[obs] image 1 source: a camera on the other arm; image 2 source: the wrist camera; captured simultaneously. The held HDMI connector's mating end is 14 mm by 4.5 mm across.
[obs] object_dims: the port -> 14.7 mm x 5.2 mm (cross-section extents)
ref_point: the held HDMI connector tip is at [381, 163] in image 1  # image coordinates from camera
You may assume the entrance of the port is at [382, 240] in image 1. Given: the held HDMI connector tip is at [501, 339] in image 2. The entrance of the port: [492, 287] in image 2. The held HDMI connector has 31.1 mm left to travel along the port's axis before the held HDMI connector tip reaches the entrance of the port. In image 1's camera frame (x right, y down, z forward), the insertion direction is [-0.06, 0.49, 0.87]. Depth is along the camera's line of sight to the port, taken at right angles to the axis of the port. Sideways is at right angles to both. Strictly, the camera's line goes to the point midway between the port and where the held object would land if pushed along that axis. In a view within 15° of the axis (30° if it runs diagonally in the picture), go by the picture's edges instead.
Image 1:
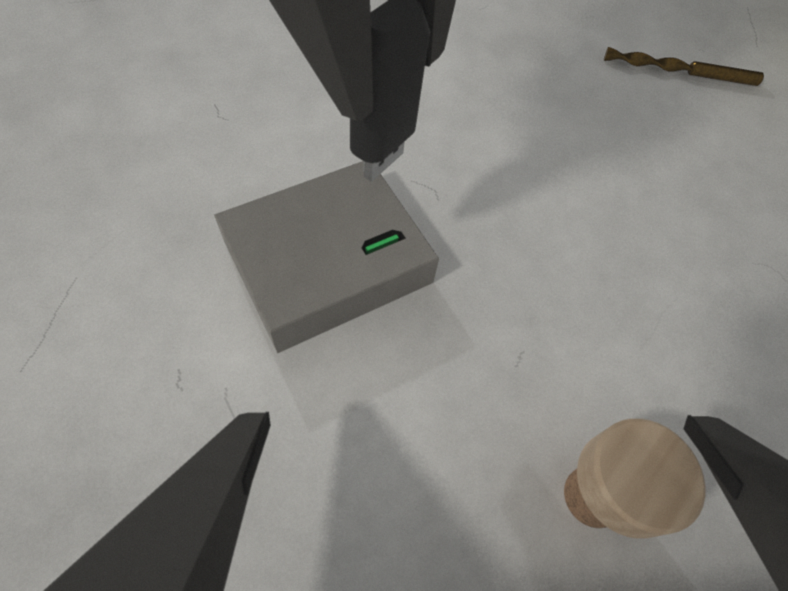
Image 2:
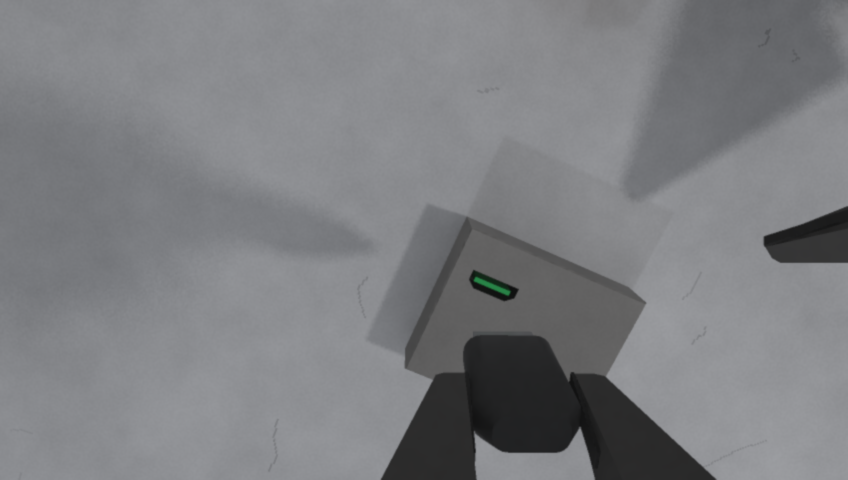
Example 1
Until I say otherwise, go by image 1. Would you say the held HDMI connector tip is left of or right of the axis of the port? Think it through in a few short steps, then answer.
Tip at [381, 163], port at [382, 240]
Gap along the axis ≈ 31.1 mm
Pushed straight in, it lands at [377, 232]
Its miss has a component of 5.4 px left
Scale that way ≈ 3.11 px/mm
Offset = 5.4 / 3.11 = 1.7 mm
Answer: Left
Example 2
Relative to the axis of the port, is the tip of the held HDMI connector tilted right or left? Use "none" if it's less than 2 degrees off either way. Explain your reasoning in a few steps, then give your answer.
Tip at [381, 163]
30 mm back along its center line: [389, 66]
If it were straight, that would be at [386, 67]
The difference has a component of 2.7 px right
At about 4.51 px/mm, that's 2.7 / 4.51 = 0.6 mm
Its tail end leans asin(0.6 / 30) = 1° that way, so its tip points left
Answer: none
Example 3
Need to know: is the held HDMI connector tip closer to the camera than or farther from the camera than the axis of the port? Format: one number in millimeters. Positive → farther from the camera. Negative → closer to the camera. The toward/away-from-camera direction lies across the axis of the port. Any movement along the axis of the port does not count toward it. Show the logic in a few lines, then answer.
Image 1: tip at [381, 163], port at [382, 240]
Image 2: tip at [501, 339], port at [492, 287]
Let g be the gap along the axis, d the offset away from image 1's camera, and s the offset to the right in image 1
s ≈ -1.7 mm
In image 1 it looks 20.7 mm out along the axis: 0.58 g + 0.81 d + 0.01 s = 20.7
In image 2 it looks -2.8 mm across the axis (right is positive): -0.98 d - 0.21 s = -2.8
Solving: g = 31.2 mm, d = 3.2 mm
Answer: 3.2
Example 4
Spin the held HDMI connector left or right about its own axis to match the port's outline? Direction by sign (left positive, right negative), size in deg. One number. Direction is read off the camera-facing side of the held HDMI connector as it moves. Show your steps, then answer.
Across its tip, its midline runs from [374, 159] to [387, 168]
Matched to the port, that would run from [377, 158] to [385, 169]
So it's rolled about 24° right
Answer: 24
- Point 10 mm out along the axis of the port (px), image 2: [497, 298]
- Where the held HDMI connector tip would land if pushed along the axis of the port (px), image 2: [486, 297]
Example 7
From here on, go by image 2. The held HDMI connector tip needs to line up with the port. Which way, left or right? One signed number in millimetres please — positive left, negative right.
-2.7
